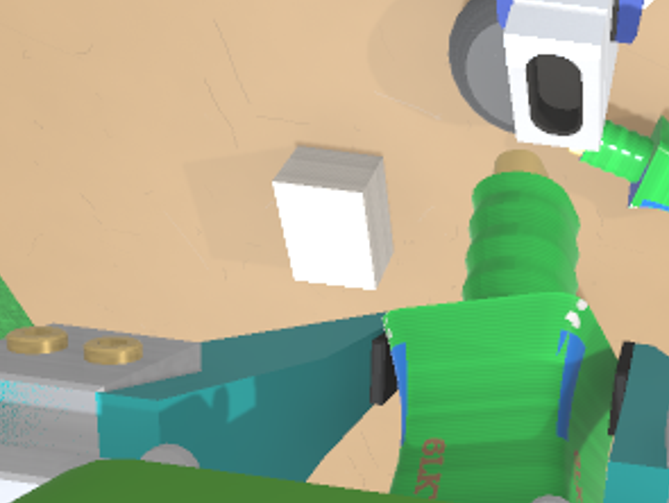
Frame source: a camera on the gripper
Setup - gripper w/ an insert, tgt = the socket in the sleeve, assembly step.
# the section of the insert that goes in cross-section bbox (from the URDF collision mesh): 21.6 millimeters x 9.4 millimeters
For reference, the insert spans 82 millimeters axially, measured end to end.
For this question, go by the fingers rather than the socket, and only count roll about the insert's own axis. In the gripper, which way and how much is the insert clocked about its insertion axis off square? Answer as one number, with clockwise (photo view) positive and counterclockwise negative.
-14.6°
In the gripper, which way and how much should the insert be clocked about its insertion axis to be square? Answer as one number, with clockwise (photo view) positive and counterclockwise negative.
14.6°
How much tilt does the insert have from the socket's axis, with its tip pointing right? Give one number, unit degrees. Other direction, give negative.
-7.1
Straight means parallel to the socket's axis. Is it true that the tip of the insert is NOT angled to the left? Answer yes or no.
no
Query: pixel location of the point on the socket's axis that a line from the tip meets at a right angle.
(534, 190)
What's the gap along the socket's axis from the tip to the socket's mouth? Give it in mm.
25.7 mm
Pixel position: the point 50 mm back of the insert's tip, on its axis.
(514, 410)
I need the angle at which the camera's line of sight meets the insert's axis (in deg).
52.4°
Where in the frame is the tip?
(529, 182)
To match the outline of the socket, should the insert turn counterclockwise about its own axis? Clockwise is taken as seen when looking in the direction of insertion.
No
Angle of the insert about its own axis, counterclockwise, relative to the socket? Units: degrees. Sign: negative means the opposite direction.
14.7
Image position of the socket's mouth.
(555, 97)
